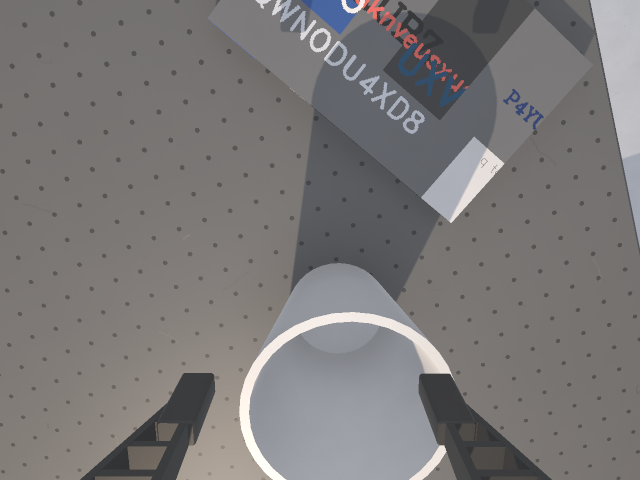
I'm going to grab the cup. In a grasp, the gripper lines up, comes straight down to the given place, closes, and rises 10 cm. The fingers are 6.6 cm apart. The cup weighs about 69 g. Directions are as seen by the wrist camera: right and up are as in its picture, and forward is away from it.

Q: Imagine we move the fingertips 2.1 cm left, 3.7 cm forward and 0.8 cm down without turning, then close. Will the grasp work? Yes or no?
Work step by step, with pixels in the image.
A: Open fingertips: [182, 375] and [347, 375]
Their height above the table: 7.5 cm
Way in: clear.
The fingers overlap it by 2.2 cm from their tips.
Width at the pads: 0.5 cm
Once gripped, the pads press on it head-on.
Weight: about 69 g
Center of mass: [341, 348], 3.6 cm horizontally from the middle of where it's gripped
The pads can hold that.
Answer: Yes
